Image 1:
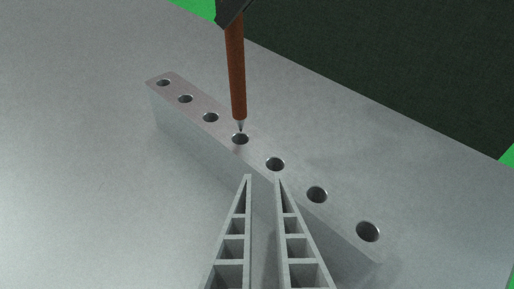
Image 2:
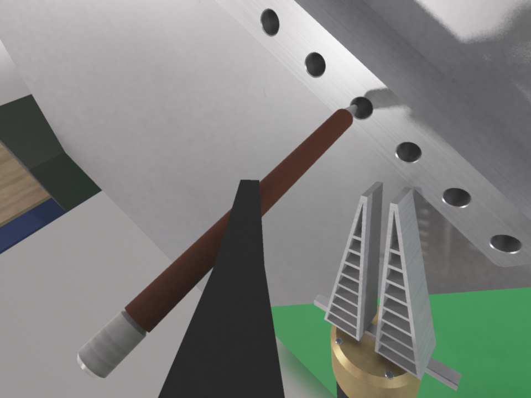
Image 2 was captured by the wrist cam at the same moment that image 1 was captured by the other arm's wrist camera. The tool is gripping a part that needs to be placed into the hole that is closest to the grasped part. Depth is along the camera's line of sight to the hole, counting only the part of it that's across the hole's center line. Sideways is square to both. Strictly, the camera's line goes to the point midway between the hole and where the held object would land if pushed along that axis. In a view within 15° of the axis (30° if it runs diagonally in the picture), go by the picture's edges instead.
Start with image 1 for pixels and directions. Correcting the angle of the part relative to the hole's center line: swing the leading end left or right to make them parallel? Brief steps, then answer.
Leading end at [240, 131]
50 mm back along its center line: [235, 55]
If it were straight, that would be at [239, 52]
The difference has a component of 4.0 px left
At about 2.13 px/mm, that's 4.0 / 2.13 = 1.9 mm
Its back end leans asin(1.9 / 50) = 2° that way, so its leading end points right
=> left
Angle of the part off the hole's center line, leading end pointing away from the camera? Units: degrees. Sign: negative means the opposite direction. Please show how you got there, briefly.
Leading end at [240, 131]
50 mm back along its center line: [235, 55]
If it were straight, that would be at [239, 52]
The difference has a component of 2.2 px toward the camera
At about 1.0 px/mm, that's 2.2 / 1.0 = 2.2 mm
Its back end leans asin(2.2 / 50) = 3° that way, so its leading end points away from the camera
=> 3
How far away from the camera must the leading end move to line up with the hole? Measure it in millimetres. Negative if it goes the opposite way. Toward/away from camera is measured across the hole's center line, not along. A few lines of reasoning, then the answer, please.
Image 1: leading end at [240, 131], hole at [240, 138]
Image 2: leading end at [358, 103], hole at [361, 108]
Let g be the gap along the axis, d the offset away from image 1's camera, and s the offset to the right in image 1
s ≈ 0.4 mm
In image 1 it looks 4.2 mm out along the axis: 0.73 g + 0.69 d = 4.2
In image 2 it looks -0.5 mm out along the axis: 0.55 g - 0.54 d - 0.64 s = -0.5
Solving: g = 2.7 mm, d = 3.2 mm
=> -3.2
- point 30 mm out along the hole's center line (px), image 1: [239, 96]
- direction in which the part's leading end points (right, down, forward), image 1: [0.01, 0.69, 0.73]
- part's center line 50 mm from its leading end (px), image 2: [288, 172]
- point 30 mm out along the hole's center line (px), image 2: [326, 142]
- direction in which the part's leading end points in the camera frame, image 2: [0.63, -0.63, 0.46]
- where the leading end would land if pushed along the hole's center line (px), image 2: [361, 101]
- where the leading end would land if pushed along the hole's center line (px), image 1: [240, 134]
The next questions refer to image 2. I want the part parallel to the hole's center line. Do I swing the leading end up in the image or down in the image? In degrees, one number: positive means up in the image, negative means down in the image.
-1
